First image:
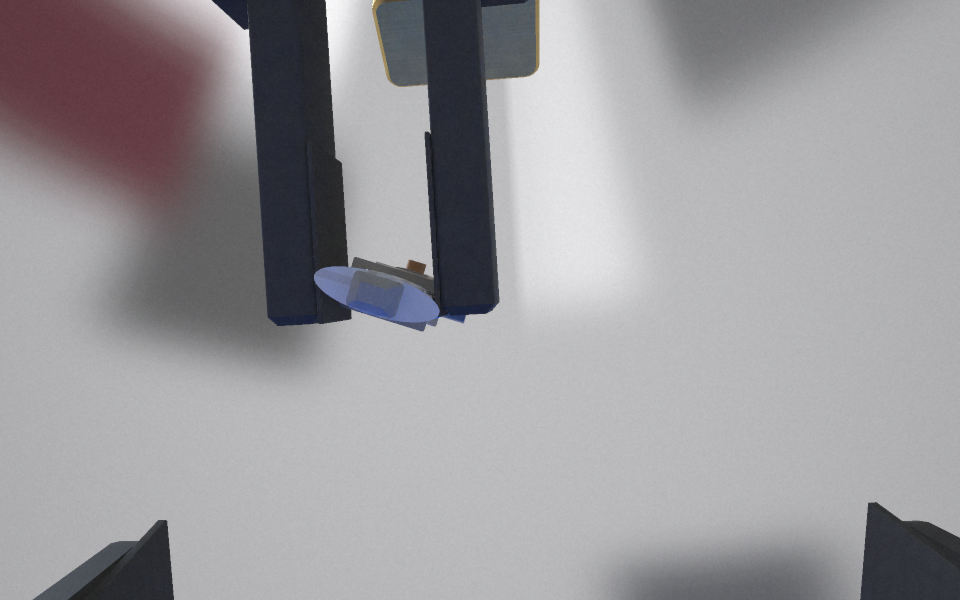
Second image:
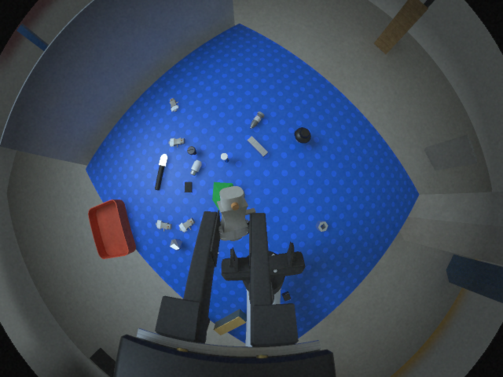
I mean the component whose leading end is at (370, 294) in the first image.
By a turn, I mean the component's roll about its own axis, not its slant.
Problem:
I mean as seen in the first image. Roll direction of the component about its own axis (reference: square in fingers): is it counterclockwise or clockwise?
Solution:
clockwise
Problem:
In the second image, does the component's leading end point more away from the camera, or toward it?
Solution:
away
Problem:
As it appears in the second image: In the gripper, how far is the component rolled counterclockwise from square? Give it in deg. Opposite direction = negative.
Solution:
+21
